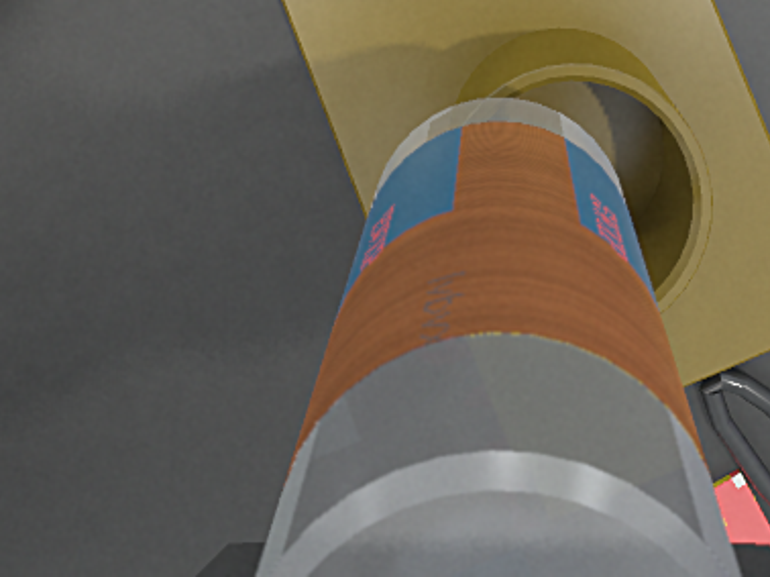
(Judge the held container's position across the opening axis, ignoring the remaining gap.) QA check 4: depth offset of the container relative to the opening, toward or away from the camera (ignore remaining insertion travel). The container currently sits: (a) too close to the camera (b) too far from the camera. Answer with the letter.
a
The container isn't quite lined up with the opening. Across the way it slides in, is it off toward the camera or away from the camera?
toward
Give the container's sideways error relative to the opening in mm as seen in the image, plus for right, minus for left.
-16 mm
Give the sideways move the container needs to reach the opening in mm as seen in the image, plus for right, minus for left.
+16 mm
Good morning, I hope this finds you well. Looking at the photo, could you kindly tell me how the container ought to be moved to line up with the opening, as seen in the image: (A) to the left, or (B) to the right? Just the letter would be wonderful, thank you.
B
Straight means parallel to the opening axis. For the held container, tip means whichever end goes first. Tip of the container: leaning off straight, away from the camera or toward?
Toward
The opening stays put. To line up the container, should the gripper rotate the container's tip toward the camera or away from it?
Rotate the tip 3° away from the camera.
